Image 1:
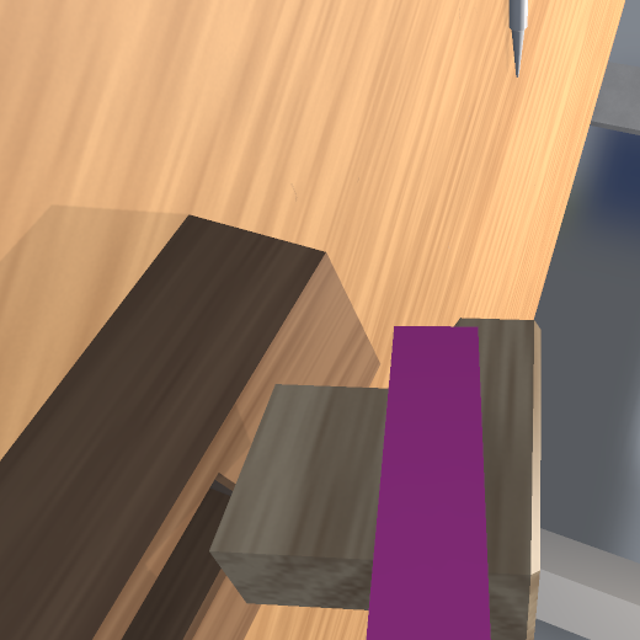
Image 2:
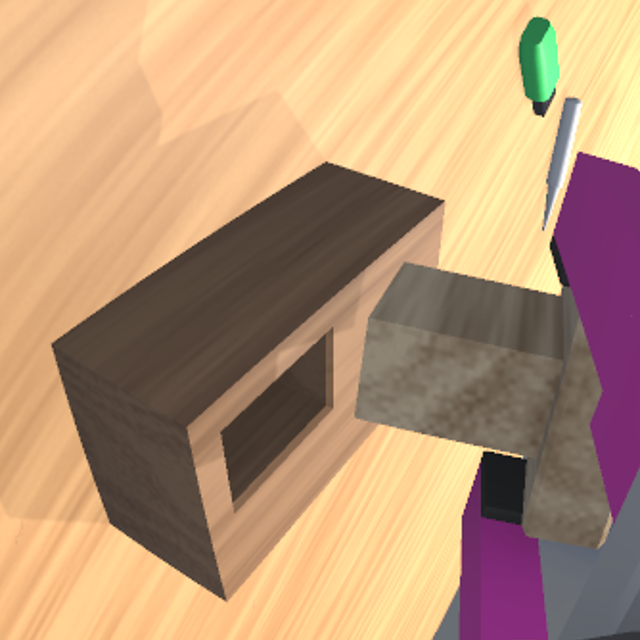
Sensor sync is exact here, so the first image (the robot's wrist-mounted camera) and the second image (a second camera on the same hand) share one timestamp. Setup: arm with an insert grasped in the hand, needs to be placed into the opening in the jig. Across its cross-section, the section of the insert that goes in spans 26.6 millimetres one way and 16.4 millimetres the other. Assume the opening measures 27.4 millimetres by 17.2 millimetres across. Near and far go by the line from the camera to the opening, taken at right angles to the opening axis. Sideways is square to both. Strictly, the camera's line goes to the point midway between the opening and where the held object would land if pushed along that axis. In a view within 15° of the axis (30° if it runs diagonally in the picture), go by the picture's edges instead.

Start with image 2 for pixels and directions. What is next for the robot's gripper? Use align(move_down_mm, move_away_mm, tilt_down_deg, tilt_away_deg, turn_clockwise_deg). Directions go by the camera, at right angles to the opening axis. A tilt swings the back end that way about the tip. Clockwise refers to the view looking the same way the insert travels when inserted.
align(18.9, -0.6, 11, -13, -15)
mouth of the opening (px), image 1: x=194, y=577
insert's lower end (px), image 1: x=261, y=489
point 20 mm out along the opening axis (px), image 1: x=304, y=625
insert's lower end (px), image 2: x=380, y=334
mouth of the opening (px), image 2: x=283, y=418
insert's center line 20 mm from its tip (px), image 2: x=503, y=361
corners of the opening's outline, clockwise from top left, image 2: x=225, y=432, x=330, y=333, x=330, y=407, x=237, y=506
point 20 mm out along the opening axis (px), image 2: x=389, y=470
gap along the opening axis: 9.3 mm
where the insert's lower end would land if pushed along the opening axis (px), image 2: x=332, y=313
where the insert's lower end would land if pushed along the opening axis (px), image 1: x=209, y=469
